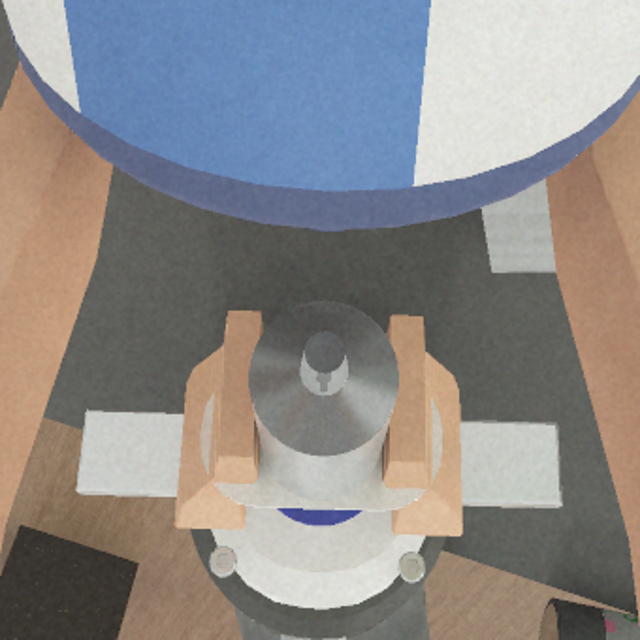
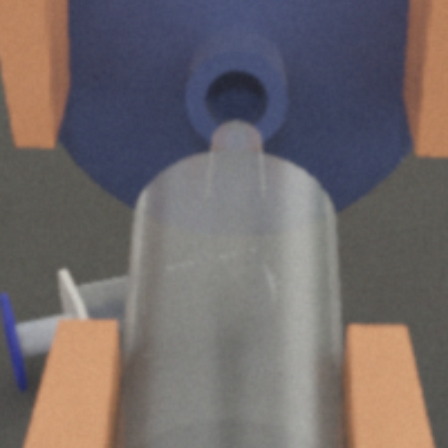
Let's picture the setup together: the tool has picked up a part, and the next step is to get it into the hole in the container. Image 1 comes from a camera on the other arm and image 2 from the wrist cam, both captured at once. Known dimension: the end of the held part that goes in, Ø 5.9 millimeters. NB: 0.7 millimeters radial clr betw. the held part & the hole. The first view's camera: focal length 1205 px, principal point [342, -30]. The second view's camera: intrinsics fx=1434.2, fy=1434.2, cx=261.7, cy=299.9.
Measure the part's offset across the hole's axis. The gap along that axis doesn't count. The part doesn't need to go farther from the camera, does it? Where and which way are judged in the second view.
Yes, it does.
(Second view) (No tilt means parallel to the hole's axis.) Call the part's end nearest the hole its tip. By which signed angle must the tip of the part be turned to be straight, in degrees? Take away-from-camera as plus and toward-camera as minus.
+21.4°
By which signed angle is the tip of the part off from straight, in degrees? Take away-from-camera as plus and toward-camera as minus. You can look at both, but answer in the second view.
-21.4°
